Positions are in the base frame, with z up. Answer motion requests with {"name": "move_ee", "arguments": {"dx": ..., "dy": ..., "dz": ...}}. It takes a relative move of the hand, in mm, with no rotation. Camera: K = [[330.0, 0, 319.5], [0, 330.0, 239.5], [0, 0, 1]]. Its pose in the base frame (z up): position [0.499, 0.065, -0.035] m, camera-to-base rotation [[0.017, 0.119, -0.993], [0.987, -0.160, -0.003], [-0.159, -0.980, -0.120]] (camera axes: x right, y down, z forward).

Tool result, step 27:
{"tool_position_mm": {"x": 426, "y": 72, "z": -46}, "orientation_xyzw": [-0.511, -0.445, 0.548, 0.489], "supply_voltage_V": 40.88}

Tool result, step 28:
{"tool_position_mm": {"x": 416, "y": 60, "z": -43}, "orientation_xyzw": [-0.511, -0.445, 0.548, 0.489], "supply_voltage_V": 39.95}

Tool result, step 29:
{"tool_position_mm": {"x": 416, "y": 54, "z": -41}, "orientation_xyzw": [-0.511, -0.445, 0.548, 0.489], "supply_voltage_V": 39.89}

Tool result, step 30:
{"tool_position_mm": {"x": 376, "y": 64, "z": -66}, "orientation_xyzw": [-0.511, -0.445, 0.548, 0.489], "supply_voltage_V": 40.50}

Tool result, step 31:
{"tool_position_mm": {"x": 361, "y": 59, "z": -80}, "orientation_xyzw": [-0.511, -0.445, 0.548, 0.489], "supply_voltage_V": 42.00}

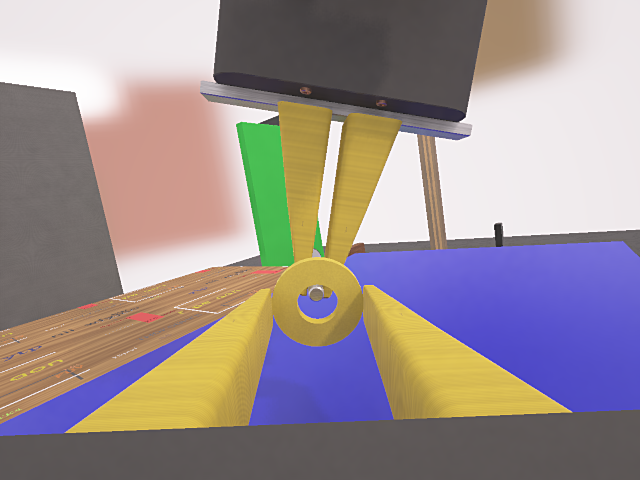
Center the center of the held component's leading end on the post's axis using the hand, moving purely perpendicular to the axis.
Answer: {"name": "move_ee", "arguments": {"dx": 0, "dy": 0, "dz": -2}}

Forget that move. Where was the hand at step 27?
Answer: {"x": 426, "y": 72, "z": -46}

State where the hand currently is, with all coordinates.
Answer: {"x": 361, "y": 59, "z": -80}

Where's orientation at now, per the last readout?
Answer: [-0.511, -0.445, 0.548, 0.489]
